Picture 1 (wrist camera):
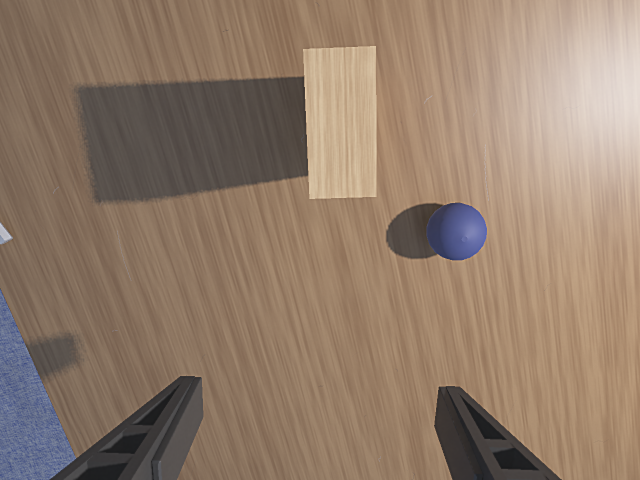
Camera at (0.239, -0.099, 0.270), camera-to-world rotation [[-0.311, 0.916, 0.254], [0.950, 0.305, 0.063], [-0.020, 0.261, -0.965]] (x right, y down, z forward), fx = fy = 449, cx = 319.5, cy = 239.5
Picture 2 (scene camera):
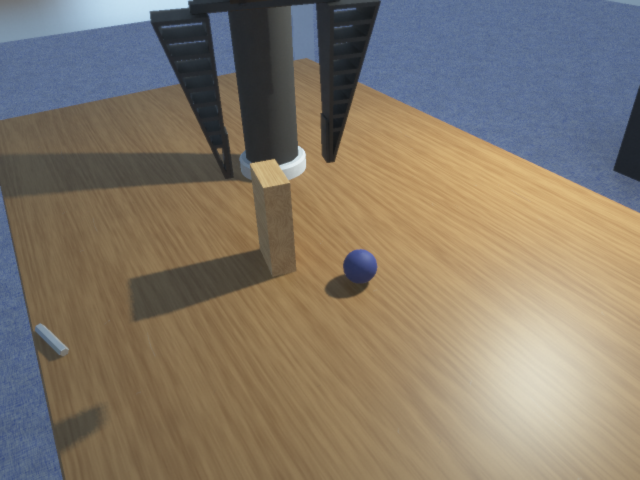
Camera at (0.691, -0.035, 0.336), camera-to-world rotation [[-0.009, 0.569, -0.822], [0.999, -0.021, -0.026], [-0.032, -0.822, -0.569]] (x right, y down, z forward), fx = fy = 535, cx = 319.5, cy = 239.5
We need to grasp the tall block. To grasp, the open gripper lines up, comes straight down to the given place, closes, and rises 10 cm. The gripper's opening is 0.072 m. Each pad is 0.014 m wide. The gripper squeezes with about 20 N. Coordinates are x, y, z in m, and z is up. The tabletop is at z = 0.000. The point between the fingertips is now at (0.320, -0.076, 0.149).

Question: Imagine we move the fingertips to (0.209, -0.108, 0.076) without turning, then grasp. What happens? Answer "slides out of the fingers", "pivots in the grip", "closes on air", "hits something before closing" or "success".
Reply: slides out of the fingers

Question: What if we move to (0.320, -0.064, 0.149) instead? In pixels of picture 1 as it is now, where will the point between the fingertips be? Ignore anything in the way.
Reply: (354, 411)

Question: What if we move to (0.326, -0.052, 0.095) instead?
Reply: (369, 353)

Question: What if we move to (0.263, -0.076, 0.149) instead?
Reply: (382, 233)

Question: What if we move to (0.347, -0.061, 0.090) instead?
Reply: (334, 380)

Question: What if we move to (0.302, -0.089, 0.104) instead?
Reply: (304, 285)

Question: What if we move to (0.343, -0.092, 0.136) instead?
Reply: (256, 420)

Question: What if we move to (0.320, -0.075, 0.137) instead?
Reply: (320, 380)

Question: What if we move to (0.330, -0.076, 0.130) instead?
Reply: (311, 392)
